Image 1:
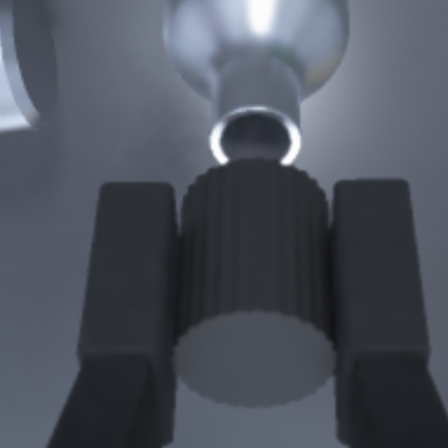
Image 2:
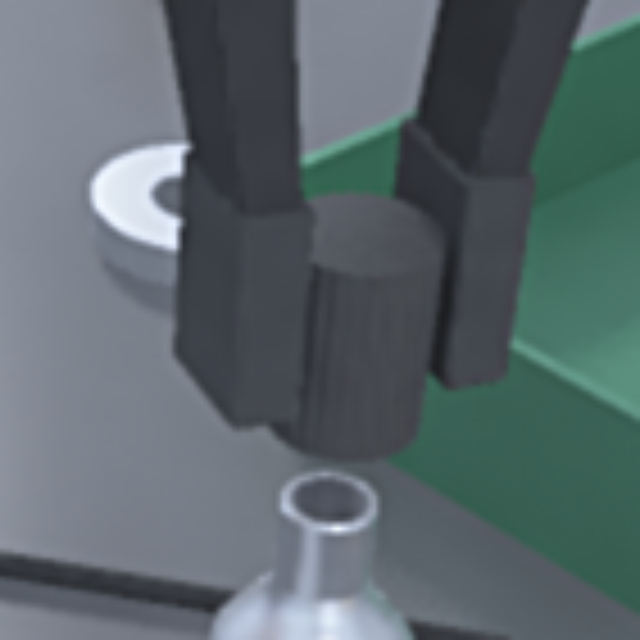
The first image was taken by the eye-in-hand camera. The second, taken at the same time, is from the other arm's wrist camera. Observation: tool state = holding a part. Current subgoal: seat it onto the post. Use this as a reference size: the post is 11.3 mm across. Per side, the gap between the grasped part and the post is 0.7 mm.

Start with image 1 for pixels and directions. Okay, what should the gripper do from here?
Shift the part 1 mm towards the camera. Then guide it straight on.
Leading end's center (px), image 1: (255, 211)
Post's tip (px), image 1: (255, 143)
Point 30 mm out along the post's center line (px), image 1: (254, 335)
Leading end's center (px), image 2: (342, 418)
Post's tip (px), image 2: (329, 500)
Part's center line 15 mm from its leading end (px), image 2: (356, 295)
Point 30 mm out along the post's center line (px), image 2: (357, 258)
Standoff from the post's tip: 11 mm
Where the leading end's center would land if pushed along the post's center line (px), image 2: (332, 503)
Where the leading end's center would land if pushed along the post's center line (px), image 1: (255, 147)
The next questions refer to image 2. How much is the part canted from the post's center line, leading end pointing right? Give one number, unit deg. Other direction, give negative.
0
